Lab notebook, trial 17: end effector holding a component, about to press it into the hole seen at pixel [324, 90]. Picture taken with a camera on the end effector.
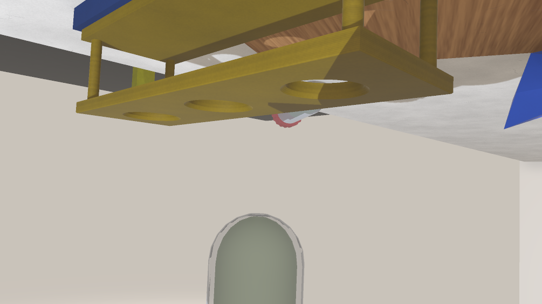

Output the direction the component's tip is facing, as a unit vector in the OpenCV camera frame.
[0.04, -1.00, 0.07]
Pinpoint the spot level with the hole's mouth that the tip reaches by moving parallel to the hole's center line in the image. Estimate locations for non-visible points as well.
(264, 67)
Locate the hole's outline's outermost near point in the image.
(327, 80)
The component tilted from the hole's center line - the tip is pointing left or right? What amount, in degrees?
0.0°
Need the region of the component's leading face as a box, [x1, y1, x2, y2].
[249, 213, 267, 214]
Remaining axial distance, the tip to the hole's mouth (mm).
36.6 mm
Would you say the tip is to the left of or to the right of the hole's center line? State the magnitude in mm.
left, 16.6 mm
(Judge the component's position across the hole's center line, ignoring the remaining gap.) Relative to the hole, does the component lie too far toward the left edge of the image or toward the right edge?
It lies too far toward the left edge.
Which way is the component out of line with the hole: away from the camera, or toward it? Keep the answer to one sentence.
It is out of line toward the camera.
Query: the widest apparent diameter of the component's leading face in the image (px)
19 px
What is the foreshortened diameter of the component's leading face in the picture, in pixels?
2 px
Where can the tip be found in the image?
(258, 213)
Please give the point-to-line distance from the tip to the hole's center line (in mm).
28.9 mm
